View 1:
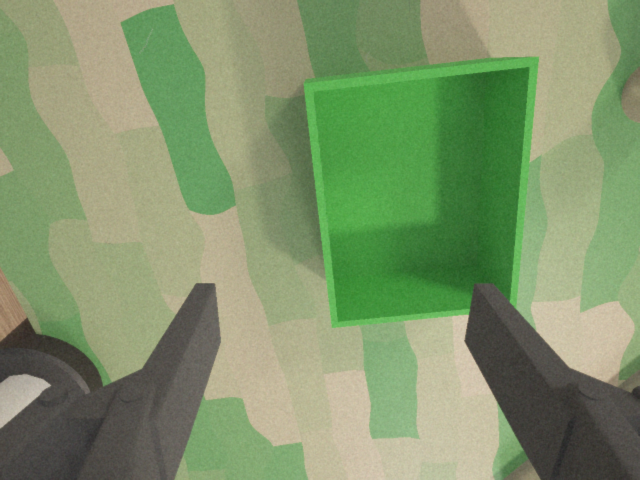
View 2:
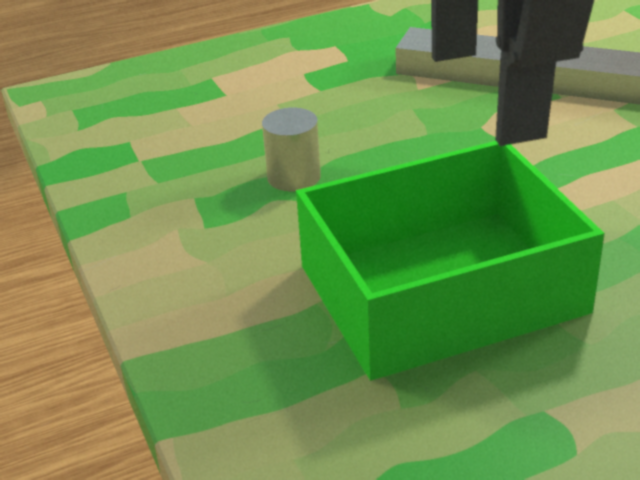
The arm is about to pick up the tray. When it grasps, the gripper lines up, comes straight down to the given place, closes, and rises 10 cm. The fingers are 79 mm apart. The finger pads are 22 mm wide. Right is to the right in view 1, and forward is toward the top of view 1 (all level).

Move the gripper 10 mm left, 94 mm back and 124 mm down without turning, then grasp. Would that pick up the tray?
No.
